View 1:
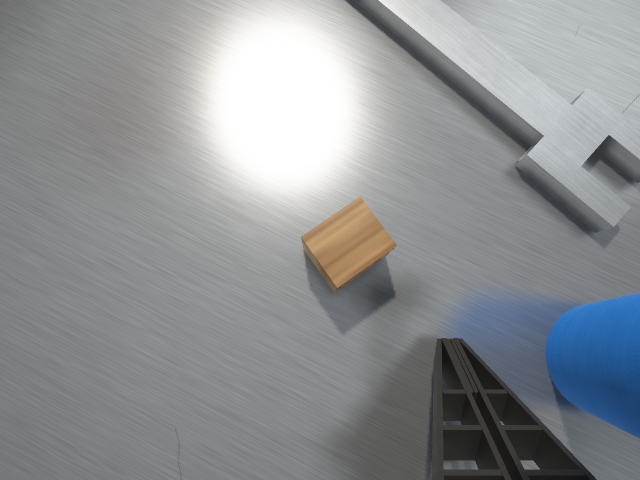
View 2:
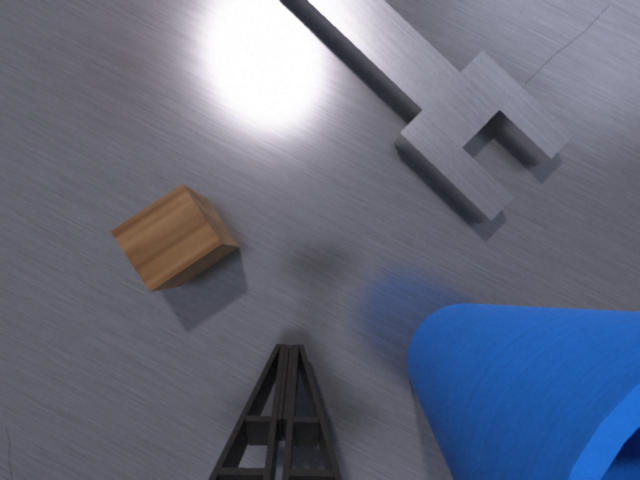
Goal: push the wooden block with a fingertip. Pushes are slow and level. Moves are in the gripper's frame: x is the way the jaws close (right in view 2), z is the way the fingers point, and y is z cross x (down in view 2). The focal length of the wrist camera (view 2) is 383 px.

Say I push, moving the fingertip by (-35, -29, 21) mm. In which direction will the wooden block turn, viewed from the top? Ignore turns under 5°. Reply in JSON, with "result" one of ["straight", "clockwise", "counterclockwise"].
{"result": "straight"}

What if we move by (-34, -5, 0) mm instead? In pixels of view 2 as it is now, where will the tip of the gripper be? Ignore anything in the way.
(197, 344)
